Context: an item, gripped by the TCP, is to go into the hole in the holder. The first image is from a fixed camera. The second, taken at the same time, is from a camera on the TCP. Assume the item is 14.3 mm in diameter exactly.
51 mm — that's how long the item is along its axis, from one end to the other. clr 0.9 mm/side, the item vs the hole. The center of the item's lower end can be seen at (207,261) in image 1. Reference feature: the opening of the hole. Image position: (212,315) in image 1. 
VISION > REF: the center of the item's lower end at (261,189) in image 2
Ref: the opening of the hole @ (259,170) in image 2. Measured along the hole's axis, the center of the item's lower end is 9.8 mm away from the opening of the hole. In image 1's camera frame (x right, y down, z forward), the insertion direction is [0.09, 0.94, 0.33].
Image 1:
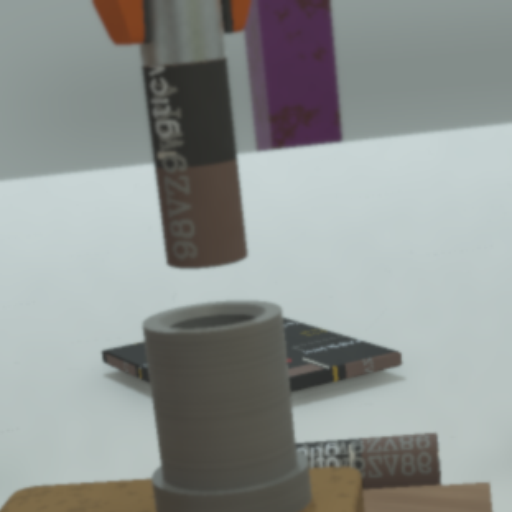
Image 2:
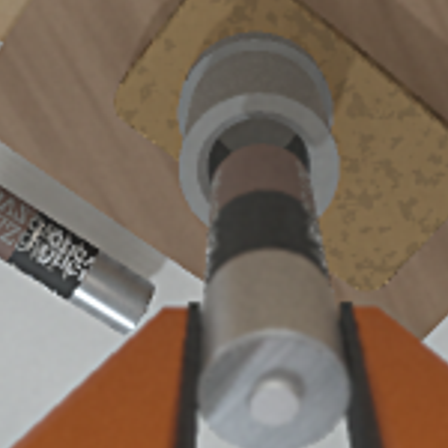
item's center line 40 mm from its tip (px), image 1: (179,22)
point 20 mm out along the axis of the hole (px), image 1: (198,202)
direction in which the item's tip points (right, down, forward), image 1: [0.09, 0.94, 0.33]
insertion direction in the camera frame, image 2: [0.00, -0.43, 0.90]
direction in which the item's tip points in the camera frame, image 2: [0.00, -0.43, 0.90]
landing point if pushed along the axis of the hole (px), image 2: (259,165)
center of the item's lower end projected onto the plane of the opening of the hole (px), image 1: (214,316)
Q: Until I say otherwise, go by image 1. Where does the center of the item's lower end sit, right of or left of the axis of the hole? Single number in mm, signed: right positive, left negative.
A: 0.3
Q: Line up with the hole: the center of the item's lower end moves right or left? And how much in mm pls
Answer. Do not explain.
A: left, 0.3 mm
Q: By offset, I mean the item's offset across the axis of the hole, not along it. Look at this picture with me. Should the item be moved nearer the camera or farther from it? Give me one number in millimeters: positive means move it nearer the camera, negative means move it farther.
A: -0.8 mm
